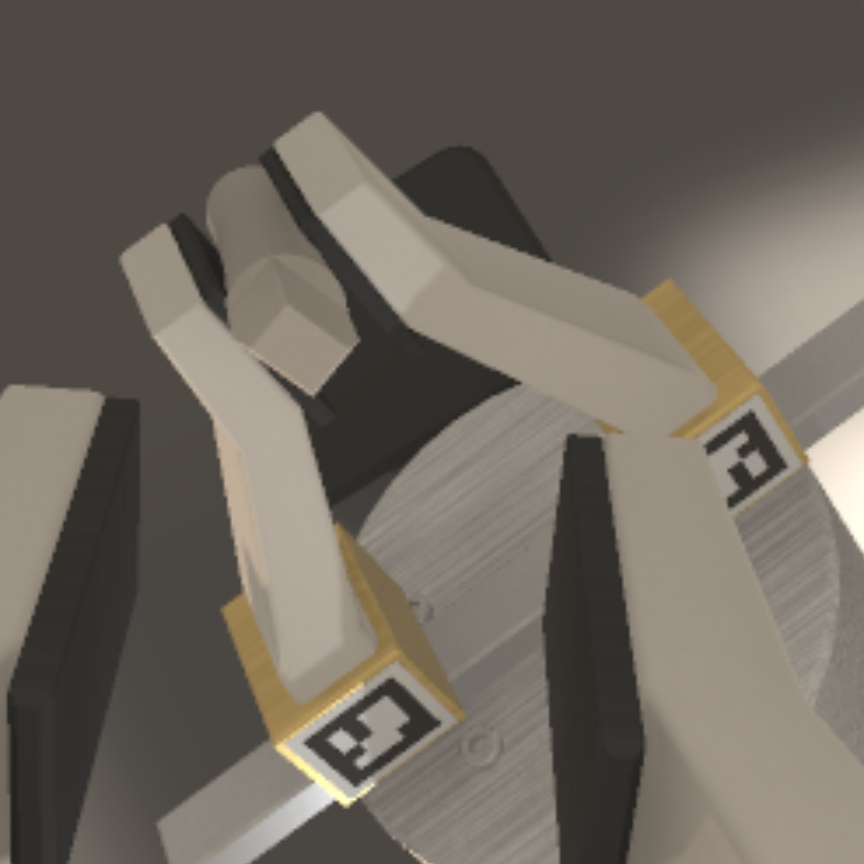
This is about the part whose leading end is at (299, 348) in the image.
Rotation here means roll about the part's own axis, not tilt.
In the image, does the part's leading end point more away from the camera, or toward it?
toward
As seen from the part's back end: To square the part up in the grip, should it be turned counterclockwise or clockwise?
counterclockwise
